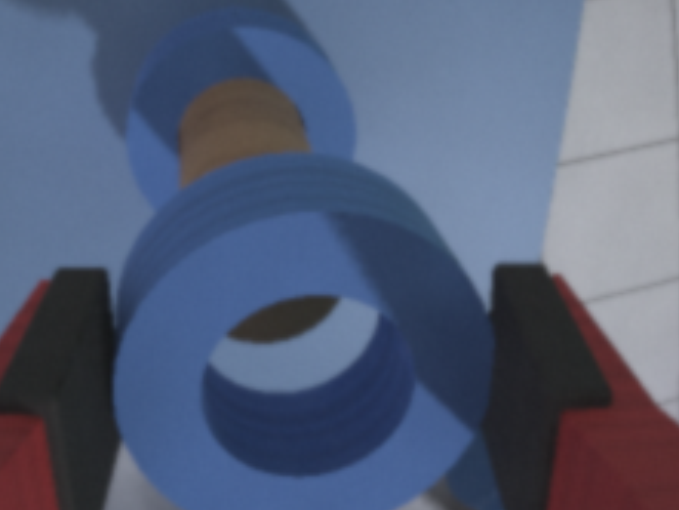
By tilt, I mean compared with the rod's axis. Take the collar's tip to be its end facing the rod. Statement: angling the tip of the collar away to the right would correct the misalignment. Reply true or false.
true
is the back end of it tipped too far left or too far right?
right
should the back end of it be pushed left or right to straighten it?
left
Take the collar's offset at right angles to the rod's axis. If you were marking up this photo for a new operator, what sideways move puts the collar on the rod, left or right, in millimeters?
Left, 1 mm
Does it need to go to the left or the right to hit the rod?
left
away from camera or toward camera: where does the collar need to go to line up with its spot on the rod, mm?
toward camera, 1 mm
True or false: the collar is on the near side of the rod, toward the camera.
False
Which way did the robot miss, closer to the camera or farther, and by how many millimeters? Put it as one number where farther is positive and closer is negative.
+1 mm
